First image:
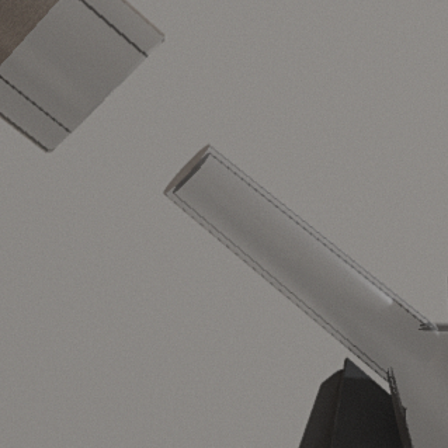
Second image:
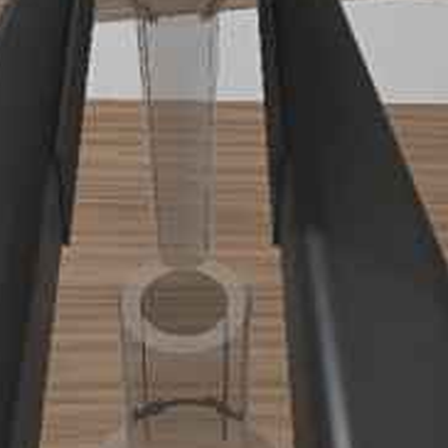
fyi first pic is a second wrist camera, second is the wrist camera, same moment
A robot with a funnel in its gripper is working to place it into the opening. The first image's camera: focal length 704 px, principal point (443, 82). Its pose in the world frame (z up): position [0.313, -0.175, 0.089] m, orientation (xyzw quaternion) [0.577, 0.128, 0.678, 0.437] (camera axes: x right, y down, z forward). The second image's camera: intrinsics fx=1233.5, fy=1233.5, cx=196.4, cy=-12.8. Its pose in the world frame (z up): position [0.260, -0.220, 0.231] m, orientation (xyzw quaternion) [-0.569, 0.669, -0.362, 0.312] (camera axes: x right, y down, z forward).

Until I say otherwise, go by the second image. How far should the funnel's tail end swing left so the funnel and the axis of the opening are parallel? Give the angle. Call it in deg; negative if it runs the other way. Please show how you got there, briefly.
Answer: Tip at (183, 249)
30 mm back along its center line: (179, 86)
If it were straight, that would be at (180, 84)
The difference has a component of 1.3 px left
At about 7.58 px/mm, that's 1.3 / 7.58 = 0.2 mm
Its tail end leans asin(0.2 / 30) = 0° that way
=> 0
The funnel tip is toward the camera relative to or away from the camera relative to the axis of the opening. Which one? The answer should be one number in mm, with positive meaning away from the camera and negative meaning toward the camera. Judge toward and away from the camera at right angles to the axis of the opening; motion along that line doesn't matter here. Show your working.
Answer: The second image: tip at (183, 249), opening at (184, 302)
The first image: tip at (186, 168), opening at (110, 94)
Let g be the gap along the axis, d the offset away from the second image's camera, and s the offset to the right in the second image
s ≈ 0.0 mm
In the second image it looks 7.4 mm out along the axis: 0.68 g + 0.73 d = 7.4
In the first image it looks 13.3 mm out along the axis: 1.0 g = 13.3
Solving: g = 13.3 mm, d = -2.3 mm
=> -2.3
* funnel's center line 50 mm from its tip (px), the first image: (444, 379)
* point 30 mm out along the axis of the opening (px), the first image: (283, 237)
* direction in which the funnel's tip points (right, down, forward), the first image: [-0.68, -0.68, -0.29]
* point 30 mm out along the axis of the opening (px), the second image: (181, 151)
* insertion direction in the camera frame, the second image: [0.01, 0.84, 0.54]
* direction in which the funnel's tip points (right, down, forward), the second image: [0.01, 0.83, 0.55]
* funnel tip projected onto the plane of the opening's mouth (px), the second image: (184, 313)
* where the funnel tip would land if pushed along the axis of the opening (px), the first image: (103, 100)
